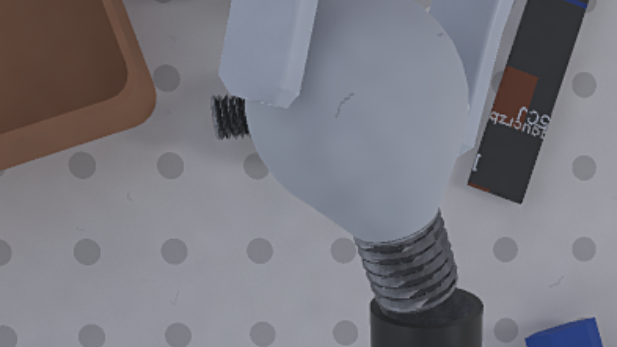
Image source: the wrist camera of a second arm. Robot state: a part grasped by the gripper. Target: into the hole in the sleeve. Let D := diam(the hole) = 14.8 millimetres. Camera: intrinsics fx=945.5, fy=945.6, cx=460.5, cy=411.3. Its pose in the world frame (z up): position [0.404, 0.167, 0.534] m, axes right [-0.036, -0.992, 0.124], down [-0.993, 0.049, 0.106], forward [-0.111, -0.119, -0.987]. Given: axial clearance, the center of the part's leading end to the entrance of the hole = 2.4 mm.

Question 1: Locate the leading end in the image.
(417,287)
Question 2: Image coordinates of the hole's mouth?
(426,305)
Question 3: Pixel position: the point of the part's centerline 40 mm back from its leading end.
(338,45)
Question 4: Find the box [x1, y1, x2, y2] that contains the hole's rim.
[379, 287, 472, 324]
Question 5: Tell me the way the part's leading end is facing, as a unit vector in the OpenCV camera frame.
[0.22, 0.69, 0.69]
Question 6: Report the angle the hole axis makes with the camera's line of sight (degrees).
67 degrees
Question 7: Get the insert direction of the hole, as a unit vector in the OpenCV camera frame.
[-0.02, 0.87, 0.49]
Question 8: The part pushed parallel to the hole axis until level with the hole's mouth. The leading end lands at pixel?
(417,301)
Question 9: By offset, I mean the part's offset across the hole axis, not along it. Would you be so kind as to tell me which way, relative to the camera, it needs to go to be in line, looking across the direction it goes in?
Toward the camera
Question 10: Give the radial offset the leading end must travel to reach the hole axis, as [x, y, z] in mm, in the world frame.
[-0.6, -1.3, 1.5]
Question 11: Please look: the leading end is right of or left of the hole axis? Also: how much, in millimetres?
left, 1.4 mm
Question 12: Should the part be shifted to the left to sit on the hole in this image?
No
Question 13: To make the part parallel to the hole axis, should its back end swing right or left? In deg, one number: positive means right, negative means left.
+14
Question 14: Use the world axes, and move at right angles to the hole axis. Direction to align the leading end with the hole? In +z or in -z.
+z
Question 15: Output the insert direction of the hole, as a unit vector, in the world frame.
[-0.92, 0.00, -0.39]
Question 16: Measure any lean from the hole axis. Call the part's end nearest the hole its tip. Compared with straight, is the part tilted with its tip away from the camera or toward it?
It's tilted with its tip away from the camera.
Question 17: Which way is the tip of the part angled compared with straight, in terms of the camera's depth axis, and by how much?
Away from the camera, 15°
